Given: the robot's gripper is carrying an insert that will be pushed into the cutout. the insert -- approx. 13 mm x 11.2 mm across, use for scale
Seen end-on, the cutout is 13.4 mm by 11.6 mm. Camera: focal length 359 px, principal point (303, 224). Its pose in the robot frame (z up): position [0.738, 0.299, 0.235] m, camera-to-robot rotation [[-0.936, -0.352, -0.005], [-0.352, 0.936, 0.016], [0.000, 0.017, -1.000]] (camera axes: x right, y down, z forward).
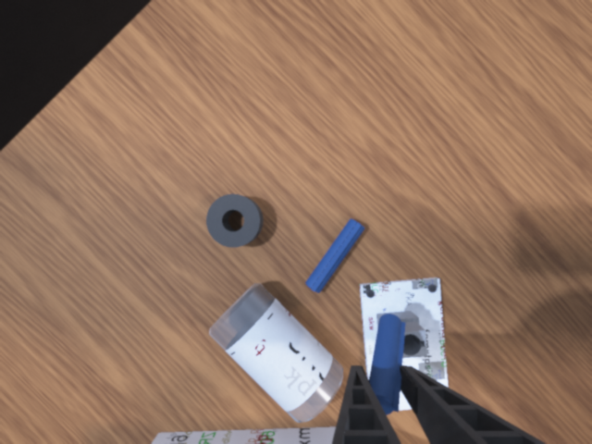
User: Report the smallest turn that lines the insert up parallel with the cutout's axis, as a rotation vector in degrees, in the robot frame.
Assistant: [30, -8, 0]
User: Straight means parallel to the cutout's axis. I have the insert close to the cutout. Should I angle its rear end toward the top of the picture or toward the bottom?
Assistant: Top
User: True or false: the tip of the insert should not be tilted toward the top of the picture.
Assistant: True
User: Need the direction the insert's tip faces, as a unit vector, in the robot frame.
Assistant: [-0.13, -0.49, -0.86]
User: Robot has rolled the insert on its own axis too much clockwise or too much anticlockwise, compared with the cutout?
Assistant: clockwise
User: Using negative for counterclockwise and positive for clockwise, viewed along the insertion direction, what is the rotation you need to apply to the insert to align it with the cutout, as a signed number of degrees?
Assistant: -5°
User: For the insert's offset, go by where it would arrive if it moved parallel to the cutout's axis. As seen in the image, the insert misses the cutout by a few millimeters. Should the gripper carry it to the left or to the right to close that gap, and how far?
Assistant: To the right, 13.2 mm
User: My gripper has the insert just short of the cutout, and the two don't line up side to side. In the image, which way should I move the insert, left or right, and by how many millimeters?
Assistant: Right, 13.2 mm
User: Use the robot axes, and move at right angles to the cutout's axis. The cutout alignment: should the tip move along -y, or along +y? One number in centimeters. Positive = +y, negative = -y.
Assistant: 0.97
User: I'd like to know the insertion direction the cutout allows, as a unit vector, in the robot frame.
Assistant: [0.00, 0.00, -1.00]
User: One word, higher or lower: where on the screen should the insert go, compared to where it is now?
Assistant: lower
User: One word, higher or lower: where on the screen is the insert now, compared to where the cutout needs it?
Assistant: higher
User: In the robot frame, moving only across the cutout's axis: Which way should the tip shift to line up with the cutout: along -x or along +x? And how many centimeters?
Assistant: -x, 1.77 cm
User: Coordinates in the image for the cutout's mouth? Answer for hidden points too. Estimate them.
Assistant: (410, 344)
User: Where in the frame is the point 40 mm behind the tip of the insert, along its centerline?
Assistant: (381, 386)
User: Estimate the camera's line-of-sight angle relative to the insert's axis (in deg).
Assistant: 40°
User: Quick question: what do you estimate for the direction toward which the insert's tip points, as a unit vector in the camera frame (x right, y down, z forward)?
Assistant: [0.29, -0.43, 0.85]
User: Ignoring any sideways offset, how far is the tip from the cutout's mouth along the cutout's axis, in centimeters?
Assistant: 1.00 cm
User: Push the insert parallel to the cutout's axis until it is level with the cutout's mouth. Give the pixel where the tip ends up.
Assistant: (385, 316)
